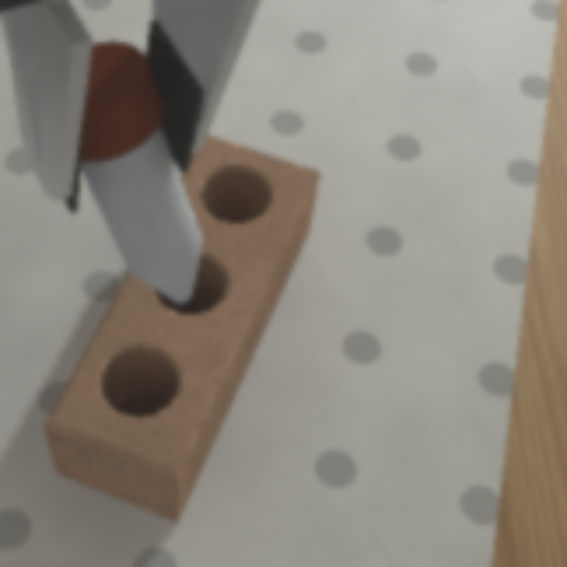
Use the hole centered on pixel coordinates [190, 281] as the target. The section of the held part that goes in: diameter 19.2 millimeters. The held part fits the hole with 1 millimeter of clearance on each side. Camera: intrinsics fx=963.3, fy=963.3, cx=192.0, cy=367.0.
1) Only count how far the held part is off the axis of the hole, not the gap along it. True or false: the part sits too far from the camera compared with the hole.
False
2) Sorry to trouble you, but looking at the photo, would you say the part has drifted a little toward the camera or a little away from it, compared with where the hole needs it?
toward
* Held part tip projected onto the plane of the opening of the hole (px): [181, 347]
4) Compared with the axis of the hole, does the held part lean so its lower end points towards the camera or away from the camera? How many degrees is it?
7° towards
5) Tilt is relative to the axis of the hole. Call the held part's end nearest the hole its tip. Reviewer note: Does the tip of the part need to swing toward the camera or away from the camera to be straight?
The tip needs to swing 7° away from the camera.
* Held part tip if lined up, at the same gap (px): [191, 225]
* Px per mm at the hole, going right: 3.5
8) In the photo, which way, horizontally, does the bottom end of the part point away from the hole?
Right
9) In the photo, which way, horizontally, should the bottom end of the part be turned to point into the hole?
Left
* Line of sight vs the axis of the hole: 34°
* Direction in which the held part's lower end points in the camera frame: [0.26, 0.57, 0.78]
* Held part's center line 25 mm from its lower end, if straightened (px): [183, 234]
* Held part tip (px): [182, 295]
